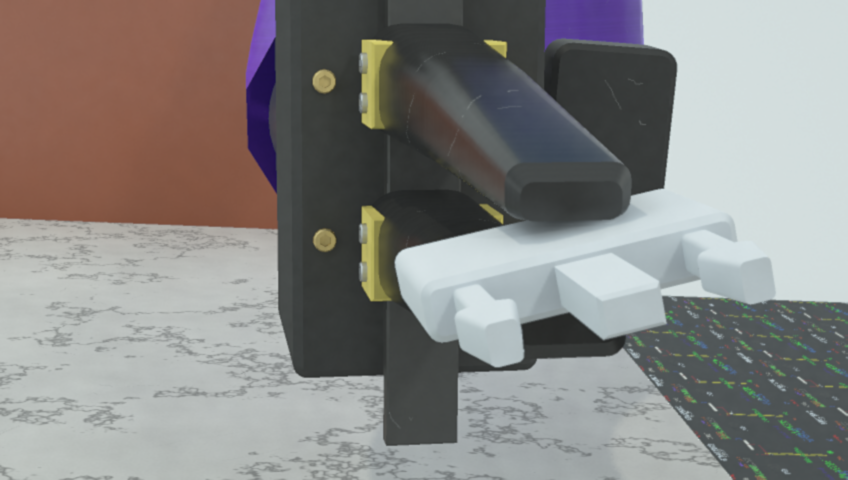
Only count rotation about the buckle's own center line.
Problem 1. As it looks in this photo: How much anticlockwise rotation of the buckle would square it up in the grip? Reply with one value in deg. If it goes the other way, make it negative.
-12.2

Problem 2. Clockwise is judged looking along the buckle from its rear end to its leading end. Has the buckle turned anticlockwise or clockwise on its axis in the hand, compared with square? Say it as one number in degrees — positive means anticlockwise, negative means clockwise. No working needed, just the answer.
-12.2

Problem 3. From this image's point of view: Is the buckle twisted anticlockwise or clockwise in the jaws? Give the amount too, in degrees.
Anticlockwise, 12.2°
